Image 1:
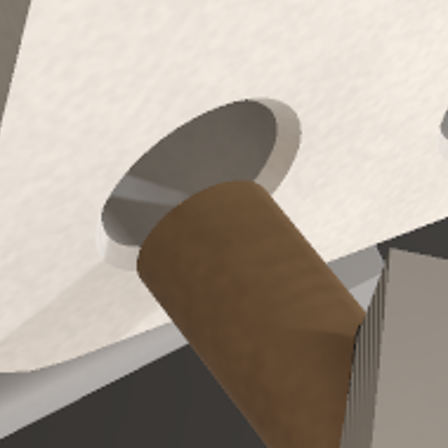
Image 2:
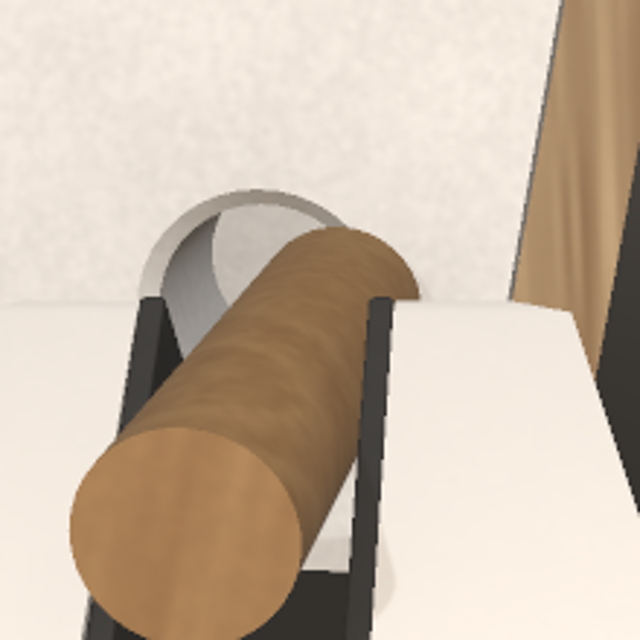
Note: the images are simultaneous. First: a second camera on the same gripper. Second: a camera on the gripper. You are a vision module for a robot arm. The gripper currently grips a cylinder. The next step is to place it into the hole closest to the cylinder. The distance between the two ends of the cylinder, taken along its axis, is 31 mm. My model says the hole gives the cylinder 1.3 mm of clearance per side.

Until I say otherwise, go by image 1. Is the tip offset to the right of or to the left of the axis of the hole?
left
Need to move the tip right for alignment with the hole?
yes
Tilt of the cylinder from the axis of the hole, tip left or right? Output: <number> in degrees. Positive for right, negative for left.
1
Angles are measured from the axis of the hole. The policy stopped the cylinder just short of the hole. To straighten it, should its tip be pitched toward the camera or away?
Its tip should be pitched toward the camera.
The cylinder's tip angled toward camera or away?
away
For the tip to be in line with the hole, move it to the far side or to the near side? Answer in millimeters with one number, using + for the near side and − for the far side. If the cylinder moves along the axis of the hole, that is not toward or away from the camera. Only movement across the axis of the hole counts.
4
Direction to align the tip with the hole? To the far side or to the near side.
near side
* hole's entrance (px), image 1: (202, 186)
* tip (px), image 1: (205, 235)
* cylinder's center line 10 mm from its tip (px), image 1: (299, 355)
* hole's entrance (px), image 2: (261, 311)
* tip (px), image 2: (339, 306)
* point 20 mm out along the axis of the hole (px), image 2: (178, 418)
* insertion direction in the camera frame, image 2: [0.01, -0.17, 0.98]
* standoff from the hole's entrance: 0 mm
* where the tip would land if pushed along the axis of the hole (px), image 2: (341, 304)
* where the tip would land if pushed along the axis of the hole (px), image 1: (200, 230)
